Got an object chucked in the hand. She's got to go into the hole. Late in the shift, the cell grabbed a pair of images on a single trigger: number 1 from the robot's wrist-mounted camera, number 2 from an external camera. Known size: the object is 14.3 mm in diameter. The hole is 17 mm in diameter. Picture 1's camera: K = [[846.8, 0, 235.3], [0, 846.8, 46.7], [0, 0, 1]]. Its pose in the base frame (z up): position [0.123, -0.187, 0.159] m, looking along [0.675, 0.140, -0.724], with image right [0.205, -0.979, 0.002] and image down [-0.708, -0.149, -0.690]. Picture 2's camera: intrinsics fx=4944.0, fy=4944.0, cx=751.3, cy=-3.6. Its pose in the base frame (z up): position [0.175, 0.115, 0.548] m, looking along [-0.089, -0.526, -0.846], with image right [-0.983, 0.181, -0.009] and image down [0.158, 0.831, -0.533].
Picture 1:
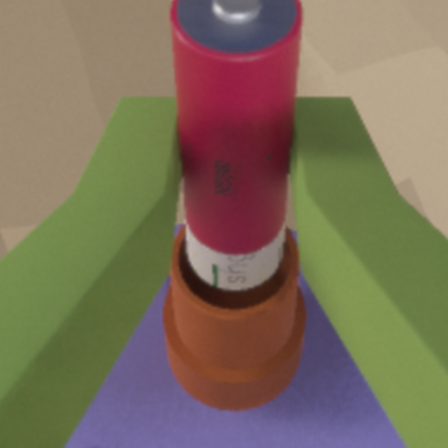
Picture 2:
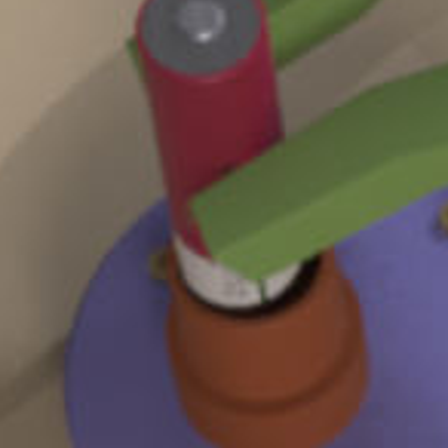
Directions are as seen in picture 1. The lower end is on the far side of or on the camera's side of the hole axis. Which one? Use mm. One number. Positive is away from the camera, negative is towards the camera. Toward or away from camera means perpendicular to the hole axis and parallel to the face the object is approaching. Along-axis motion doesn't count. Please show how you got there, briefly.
Picture 1: lower end at [235, 246], hole at [234, 256]
Picture 2: lower end at [240, 253], hole at [250, 255]
Let g be the gap along the axis, d the offset away from picture 1's camera, and s the offset to the right in picture 1
s ≈ 0.1 mm
In picture 1 it looks 1.4 mm out along the axis: 0.5 g + 0.87 d = 1.4
In picture 2 it looks 0.5 mm out along the axis: 0.5 g - 0.14 d + 0.86 s = 0.5
Solving: g = 1.1 mm, d = 1.0 mm
Answer: 1.0
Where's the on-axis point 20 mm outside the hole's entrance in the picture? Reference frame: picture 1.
[234, 179]
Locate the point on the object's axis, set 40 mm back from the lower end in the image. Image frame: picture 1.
[236, 70]
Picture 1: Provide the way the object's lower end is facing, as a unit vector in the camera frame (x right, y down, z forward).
[0.00, 0.68, 0.73]
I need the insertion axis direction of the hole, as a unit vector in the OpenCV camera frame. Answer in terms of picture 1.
[0.00, 0.69, 0.72]
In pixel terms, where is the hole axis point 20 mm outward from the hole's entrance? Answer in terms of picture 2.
[233, 169]
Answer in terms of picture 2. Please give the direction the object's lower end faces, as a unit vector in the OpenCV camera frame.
[0.00, 0.54, 0.84]
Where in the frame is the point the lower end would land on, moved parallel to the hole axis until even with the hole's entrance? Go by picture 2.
[241, 258]
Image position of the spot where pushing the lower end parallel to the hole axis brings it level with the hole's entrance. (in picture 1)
[235, 250]
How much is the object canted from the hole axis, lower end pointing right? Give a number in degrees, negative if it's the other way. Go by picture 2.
-1
